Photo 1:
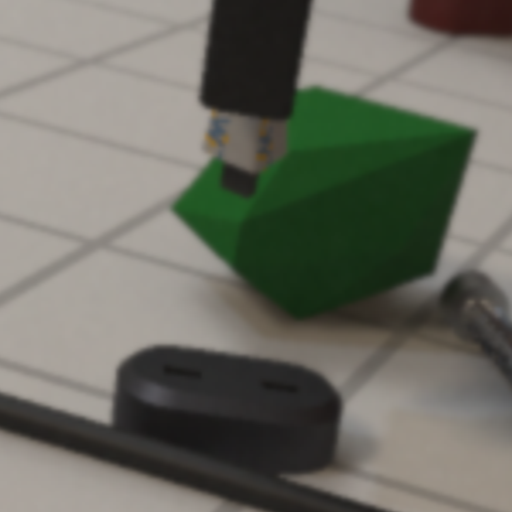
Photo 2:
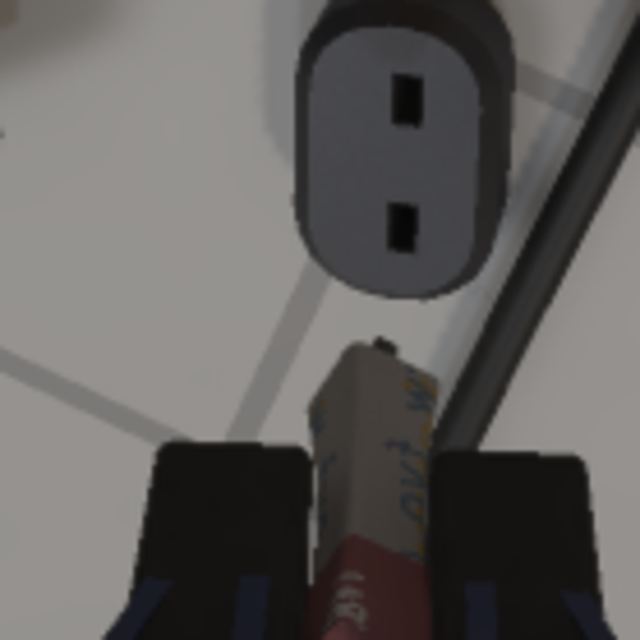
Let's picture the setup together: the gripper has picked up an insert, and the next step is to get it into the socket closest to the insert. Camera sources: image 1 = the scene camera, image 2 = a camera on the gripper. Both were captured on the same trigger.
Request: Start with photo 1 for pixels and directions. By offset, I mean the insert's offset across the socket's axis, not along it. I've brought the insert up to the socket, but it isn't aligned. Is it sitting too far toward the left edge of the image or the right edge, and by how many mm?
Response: The right edge, 3.1 mm
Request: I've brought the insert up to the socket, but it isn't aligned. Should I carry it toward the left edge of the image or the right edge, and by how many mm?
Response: The left edge, 3.1 mm
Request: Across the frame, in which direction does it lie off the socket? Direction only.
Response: right
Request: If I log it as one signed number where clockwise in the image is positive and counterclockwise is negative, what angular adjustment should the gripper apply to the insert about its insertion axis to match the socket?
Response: -27°
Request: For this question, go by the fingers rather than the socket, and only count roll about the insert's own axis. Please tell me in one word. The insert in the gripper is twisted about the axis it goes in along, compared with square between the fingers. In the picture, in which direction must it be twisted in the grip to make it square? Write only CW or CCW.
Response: CCW
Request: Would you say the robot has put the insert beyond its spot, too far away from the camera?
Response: No
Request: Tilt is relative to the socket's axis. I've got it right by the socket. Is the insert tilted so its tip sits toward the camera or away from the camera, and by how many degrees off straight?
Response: Tip away from the camera, 11°
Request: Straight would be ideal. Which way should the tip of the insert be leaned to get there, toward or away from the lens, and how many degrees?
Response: Toward the lens, 11°
